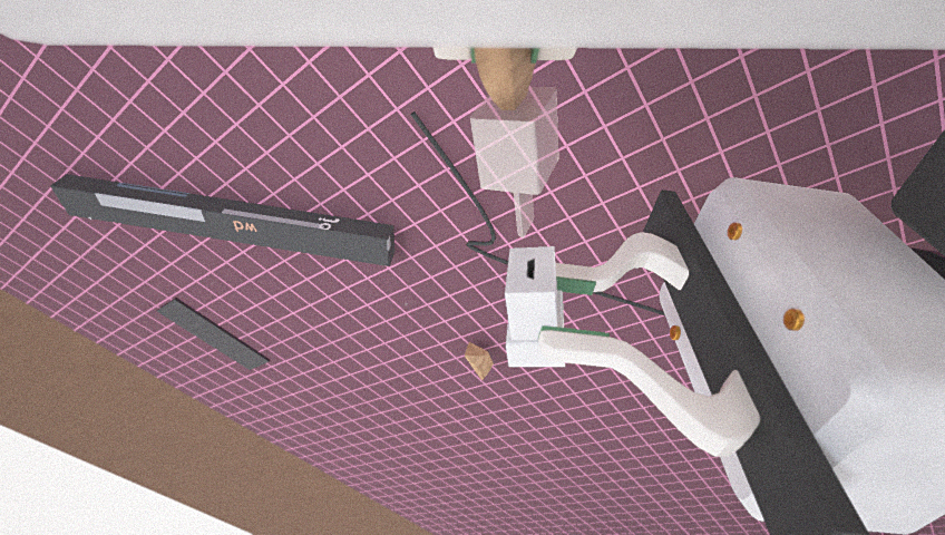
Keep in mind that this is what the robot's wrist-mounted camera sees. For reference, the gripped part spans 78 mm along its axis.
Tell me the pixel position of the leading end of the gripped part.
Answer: (525, 227)
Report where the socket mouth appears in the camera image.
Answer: (530, 268)
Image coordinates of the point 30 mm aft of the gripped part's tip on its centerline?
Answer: (514, 108)
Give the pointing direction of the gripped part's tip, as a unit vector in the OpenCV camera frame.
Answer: [0.14, 0.74, 0.66]
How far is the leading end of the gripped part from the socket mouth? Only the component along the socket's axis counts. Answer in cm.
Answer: 1.25 cm
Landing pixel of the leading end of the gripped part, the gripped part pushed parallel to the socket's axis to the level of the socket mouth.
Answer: (529, 268)
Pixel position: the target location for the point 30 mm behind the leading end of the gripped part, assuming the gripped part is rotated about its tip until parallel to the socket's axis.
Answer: (513, 104)
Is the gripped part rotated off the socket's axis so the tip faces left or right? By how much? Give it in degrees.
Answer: 0 degrees
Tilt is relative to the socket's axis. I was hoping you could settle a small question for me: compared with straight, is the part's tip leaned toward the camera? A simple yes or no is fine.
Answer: No
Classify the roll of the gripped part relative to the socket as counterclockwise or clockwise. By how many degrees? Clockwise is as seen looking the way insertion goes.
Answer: Clockwise, 16 degrees
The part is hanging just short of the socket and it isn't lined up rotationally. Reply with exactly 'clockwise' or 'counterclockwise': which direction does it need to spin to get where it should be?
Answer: counterclockwise
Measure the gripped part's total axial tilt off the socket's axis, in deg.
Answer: 4 degrees
